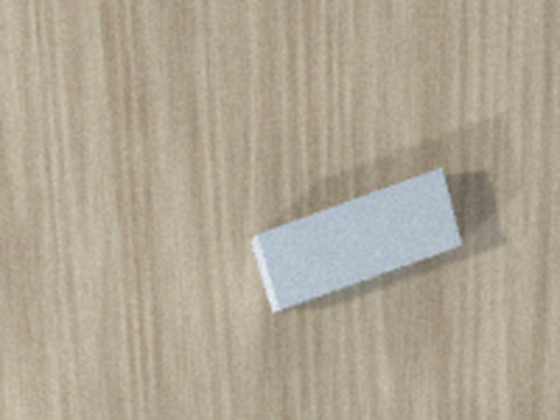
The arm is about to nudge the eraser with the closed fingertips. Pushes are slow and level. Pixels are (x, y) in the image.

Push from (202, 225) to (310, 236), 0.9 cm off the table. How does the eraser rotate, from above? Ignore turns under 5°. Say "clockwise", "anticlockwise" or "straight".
straight
